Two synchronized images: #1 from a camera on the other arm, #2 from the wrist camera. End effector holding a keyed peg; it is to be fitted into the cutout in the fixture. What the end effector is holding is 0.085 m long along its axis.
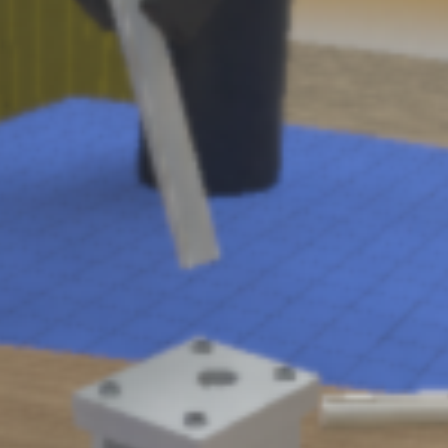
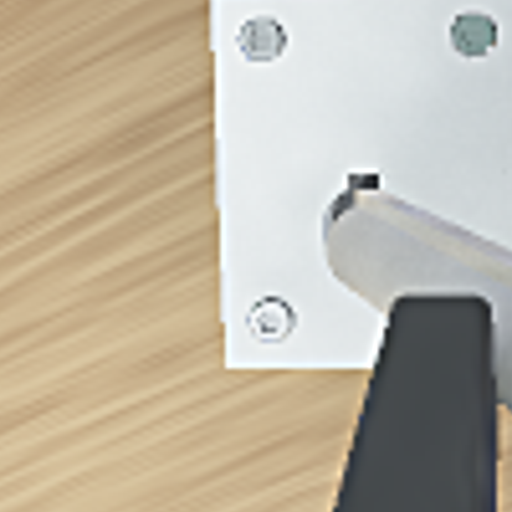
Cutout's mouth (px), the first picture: [218, 377]
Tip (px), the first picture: [201, 262]
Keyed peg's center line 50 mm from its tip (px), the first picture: [140, 28]
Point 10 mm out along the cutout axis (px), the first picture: [219, 333]
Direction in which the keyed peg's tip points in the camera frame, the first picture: [0.24, 0.93, 0.27]
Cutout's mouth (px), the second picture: [364, 229]
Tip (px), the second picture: [368, 247]
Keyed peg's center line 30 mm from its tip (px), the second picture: [462, 305]
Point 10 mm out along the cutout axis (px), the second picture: [350, 242]
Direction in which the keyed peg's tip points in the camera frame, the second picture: [-0.36, -0.24, 0.90]
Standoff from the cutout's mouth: 25.2 mm
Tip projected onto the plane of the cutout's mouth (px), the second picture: [400, 213]
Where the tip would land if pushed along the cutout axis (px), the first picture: [198, 375]
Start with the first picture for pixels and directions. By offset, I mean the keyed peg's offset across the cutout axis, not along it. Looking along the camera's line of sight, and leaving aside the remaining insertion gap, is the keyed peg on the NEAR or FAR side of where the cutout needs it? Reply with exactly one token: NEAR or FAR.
FAR
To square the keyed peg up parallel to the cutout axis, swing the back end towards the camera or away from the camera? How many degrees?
Towards, 14°
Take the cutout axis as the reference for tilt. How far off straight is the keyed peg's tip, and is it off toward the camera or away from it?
14°, toward the camera
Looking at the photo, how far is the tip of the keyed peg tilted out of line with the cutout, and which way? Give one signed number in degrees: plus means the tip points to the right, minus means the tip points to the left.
16°
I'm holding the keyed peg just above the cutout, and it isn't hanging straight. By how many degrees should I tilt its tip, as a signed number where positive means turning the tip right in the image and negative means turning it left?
-16°
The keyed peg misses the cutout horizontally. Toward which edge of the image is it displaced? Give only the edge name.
left
